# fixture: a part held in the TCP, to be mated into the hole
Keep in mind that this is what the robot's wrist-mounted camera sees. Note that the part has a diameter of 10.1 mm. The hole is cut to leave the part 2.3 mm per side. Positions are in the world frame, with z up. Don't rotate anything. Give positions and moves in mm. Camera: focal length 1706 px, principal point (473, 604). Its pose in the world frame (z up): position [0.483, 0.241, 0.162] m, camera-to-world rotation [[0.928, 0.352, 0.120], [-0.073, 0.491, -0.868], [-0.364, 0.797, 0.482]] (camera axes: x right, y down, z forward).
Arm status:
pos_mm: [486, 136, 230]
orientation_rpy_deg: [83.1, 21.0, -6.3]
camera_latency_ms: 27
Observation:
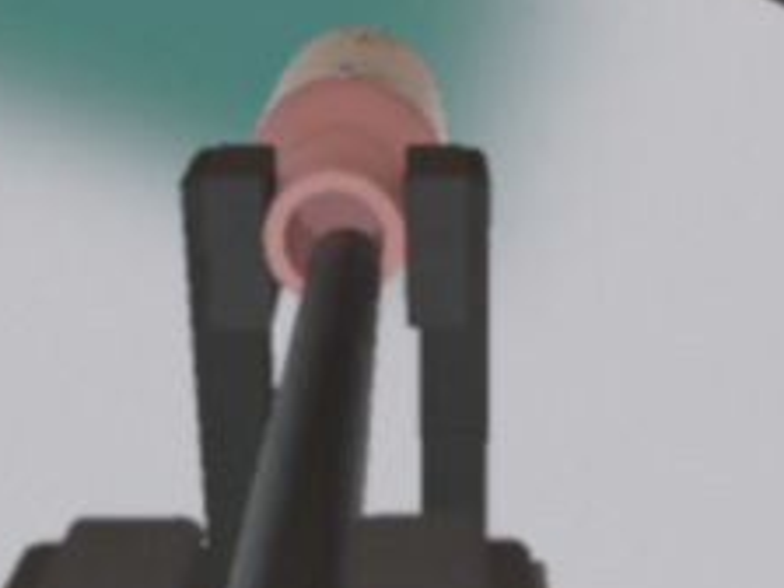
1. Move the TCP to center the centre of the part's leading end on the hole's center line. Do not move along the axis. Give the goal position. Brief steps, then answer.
Now at [486, 136, 230]
Move by [-2, 0, 1]
x: 486 - 2 = 484
y: 136 + 0 = 136
z: 230 + 1 = 231
=> [484, 136, 231]
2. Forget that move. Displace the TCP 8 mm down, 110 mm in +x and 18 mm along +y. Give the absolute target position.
[596, 154, 222]
